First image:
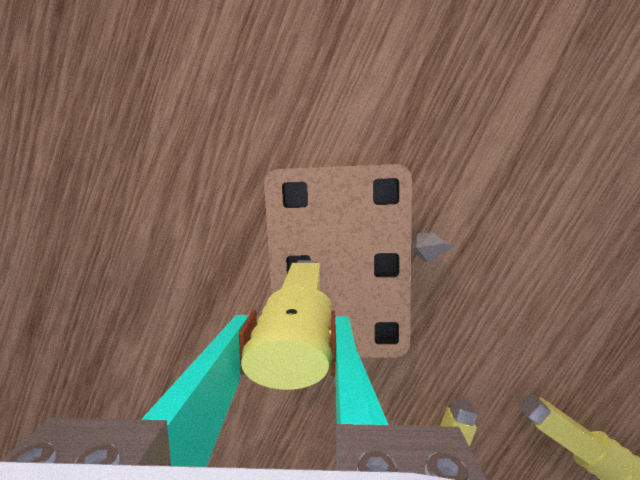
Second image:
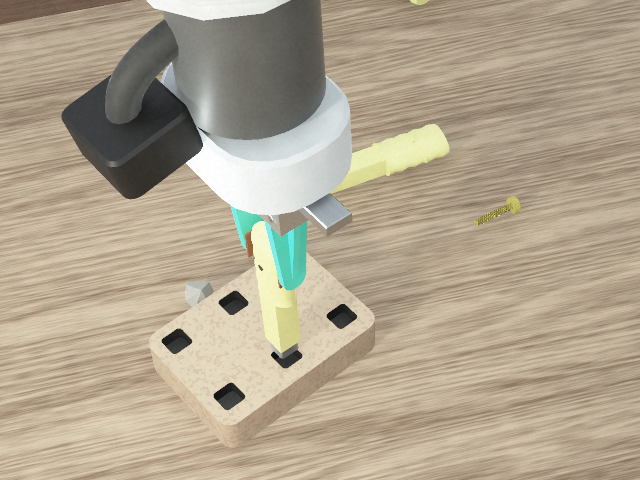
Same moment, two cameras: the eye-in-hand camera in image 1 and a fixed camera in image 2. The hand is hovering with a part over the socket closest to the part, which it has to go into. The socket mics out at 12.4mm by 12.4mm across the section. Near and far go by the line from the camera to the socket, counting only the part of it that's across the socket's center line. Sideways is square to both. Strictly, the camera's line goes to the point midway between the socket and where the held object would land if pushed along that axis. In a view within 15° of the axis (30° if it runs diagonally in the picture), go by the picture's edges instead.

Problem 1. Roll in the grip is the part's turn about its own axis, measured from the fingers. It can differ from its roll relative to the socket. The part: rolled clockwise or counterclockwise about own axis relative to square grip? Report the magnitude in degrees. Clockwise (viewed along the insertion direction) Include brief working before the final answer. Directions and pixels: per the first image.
Across its tip, its midline runs from x=296, y=270 to x=317, y=271
Square in the fingers, that would run from x=296, y=270 to x=317, y=271
So it's rolled about 0°
Answer: 0 deg
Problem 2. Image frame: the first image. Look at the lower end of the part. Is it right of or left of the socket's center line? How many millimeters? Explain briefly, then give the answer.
Tip at x=307, y=270, socket at x=298, y=267
Gap along the axis ≈ 0.3 mm
Pushed straight in, it lands at x=307, y=270
Its miss has a component of 9.1 px right
Scale that way ≈ 1.99 px/mm
Offset = 9.1 / 1.99 = 4.6 mm
Answer: Right, 4.6 mm
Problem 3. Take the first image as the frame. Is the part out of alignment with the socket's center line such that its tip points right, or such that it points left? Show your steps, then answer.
Tip at x=307, y=270
50 mm back along its center line: x=297, y=310
If it were straight, that would be at x=294, y=309
The difference has a component of 4.0 px right
At about 2.83 px/mm, that's 4.0 / 2.83 = 1.4 mm
Its back end leans asin(1.4 / 50) = 2° that way, so its tip points left
Answer: Left
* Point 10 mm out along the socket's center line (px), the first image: x=296, y=272
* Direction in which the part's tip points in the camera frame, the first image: [0.03, -0.19, 0.98]
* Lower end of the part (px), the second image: x=284, y=347
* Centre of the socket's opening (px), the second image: x=286, y=355
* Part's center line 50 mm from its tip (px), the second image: x=276, y=284
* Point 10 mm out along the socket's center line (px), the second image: x=285, y=343
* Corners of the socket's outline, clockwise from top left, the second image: x=269, y=354, x=288, y=340, x=304, y=356, x=284, y=370
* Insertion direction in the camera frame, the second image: [0.04, 0.64, 0.77]
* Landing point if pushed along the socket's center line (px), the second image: x=284, y=348
